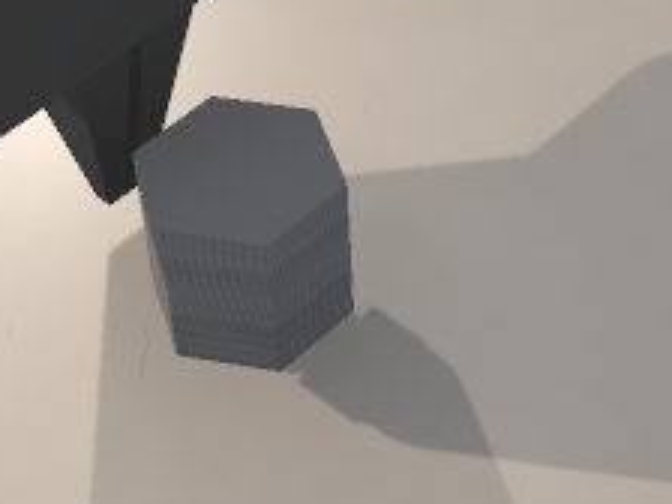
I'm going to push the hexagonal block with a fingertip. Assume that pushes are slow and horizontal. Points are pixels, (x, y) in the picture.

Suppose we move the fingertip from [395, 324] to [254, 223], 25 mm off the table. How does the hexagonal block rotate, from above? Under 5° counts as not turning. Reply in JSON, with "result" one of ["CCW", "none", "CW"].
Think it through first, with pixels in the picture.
In the picture, it goes mostly left.
The center of mass is at [245, 233]. Projected to the push's height, it's at [244, 217].
The push's line passes through the center of mass.
Pushing left, through the center of mass, slides it with almost no turn.
Answer: {"result": "none"}
